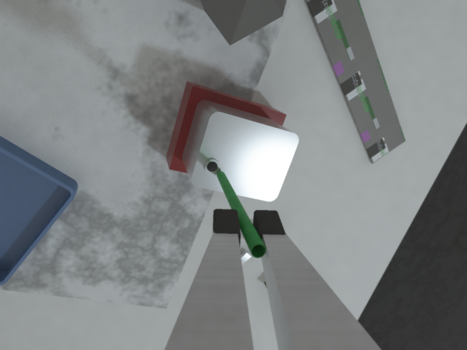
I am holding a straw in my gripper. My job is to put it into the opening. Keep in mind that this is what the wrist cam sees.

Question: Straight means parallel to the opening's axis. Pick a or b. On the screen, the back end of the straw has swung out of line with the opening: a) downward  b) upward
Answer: b
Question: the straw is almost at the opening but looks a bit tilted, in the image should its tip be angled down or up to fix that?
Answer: its tip should be angled up.
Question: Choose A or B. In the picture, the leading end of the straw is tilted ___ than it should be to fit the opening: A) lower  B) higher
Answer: A
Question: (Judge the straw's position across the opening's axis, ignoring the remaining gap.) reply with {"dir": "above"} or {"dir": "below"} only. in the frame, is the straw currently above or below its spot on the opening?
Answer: {"dir": "below"}
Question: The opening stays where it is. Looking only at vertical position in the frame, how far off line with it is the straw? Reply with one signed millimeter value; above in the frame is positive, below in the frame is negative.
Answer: -5 mm
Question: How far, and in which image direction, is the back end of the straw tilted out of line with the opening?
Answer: 6.4° to the left
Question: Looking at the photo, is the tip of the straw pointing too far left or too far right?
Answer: It's pointing too far right.
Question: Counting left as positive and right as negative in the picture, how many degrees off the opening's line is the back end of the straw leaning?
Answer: 6.4°
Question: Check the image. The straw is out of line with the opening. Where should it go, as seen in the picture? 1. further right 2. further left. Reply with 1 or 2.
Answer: 2
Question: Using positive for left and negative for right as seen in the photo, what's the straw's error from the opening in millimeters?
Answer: -5 mm
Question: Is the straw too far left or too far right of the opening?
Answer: right
